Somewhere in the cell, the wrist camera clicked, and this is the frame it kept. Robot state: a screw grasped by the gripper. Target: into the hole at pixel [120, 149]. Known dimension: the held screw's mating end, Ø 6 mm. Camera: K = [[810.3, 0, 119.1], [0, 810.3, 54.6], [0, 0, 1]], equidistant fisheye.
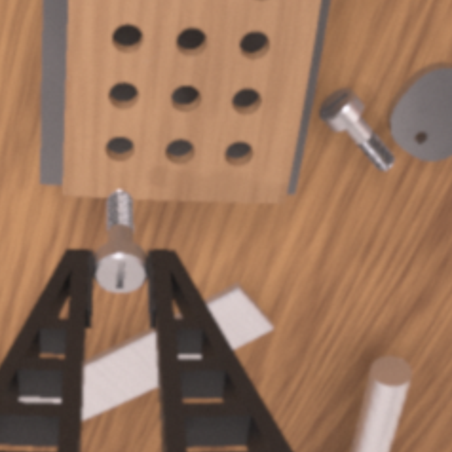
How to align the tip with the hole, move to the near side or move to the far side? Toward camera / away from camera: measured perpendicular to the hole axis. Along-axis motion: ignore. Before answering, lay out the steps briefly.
Tip at [120, 199], hole at [120, 149]
Gap along the axis ≈ 13.3 mm
Pushed straight in, it lands at [120, 169]
Its miss has a component of 20.2 px to the far side
Scale that way ≈ 3.42 px/mm
Offset = 20.2 / 3.42 = 5.9 mm
So: near side
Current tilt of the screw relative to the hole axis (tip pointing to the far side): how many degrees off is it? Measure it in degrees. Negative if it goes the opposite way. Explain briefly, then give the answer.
If it were straight, the screw would be seen about 35° from end-on
It's seen about 38° from end-on
Its tail end leans 38 - 35 = 3° to the far side, so its tip points to the near side
So: -3
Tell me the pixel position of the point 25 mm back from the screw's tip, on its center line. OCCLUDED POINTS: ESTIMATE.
[120, 272]
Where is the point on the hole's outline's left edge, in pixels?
[105, 149]
